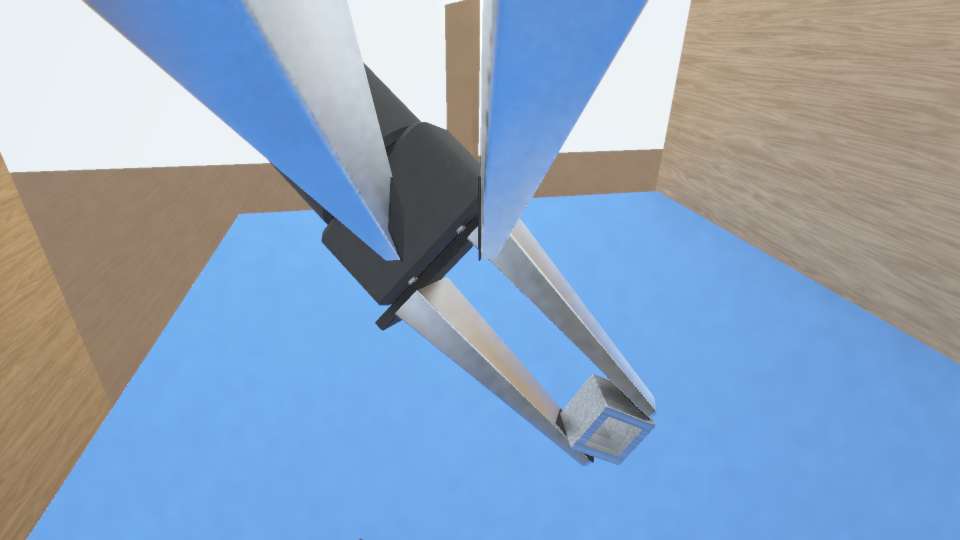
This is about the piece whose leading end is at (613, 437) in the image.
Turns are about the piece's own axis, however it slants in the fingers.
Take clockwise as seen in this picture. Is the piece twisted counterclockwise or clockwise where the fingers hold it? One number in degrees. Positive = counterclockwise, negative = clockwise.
14
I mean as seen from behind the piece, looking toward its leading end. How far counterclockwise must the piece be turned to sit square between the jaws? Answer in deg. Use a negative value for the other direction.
14
